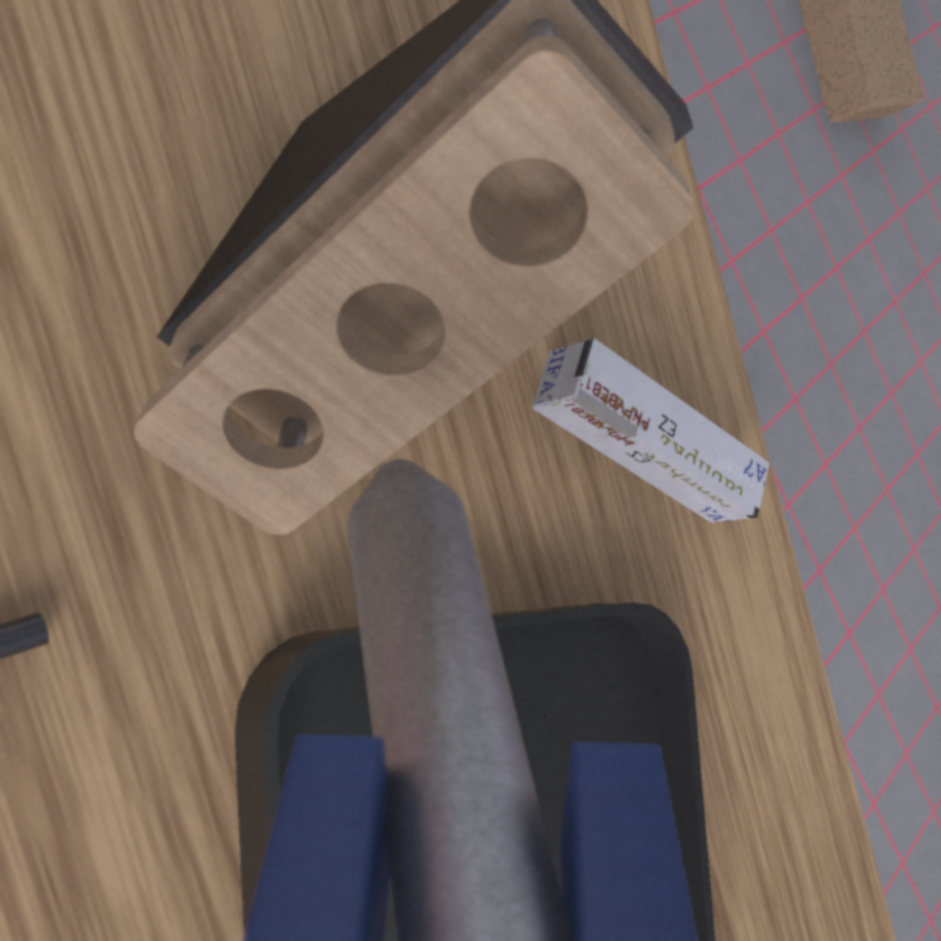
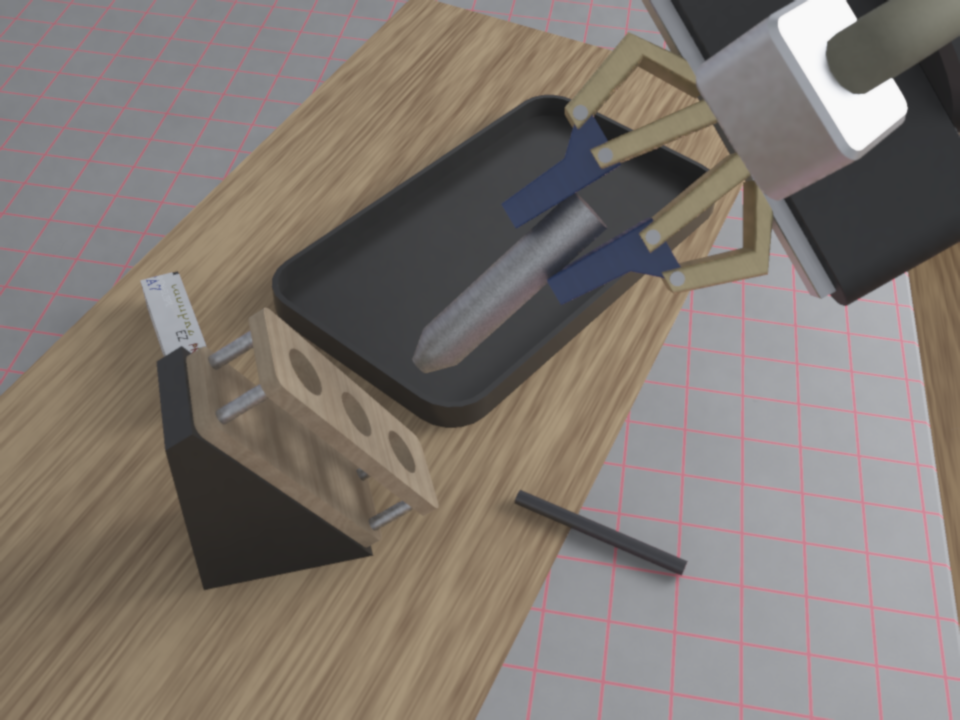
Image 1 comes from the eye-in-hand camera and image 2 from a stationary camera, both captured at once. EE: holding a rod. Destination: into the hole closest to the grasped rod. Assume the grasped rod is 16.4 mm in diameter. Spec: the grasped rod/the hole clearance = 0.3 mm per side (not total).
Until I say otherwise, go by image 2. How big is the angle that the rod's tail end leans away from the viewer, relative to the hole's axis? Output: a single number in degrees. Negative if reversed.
-1

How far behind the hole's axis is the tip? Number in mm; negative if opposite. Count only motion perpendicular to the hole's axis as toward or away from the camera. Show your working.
Image 2: tip at (419, 365), hole at (356, 414)
Image 1: tip at (398, 476), hole at (390, 330)
Let g be the gap along the axis, d the offset away from image 2's camera, and s the offset downward in image 2
s ≈ -3.3 mm
In image 2 it looks 26.1 mm out along the axis: 0.95 g + 0.33 d = 26.1
In image 1 it looks 20.4 mm out along the axis: 0.55 g + 0.83 d + 0.1 s = 20.4
Solving: g = 24.4 mm, d = 8.8 mm
Final answer: 8.8

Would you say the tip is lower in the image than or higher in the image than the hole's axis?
Higher

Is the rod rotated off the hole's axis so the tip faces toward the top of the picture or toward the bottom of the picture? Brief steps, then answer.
Tip at (419, 365)
50 mm back along its center line: (529, 264)
If it were straight, that would be at (548, 289)
The difference has a component of 30.7 px toward the top of the picture
At about 3.09 px/mm, that's 30.7 / 3.09 = 9.9 mm
Its tail end leans asin(9.9 / 50) = 11° that way, so its tip points toward the bottom of the picture
Final answer: Down
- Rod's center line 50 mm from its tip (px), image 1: (452, 769)
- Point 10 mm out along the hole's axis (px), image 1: (385, 367)
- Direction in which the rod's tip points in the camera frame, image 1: [-0.17, -0.63, 0.75]
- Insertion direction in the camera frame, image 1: [0.03, -0.64, 0.77]
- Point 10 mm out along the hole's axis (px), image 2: (381, 399)
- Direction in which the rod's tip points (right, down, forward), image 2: [-0.72, 0.65, 0.22]
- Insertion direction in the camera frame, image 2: [-0.84, 0.49, 0.21]
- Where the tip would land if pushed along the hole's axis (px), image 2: (359, 401)
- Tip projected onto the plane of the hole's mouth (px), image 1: (410, 378)
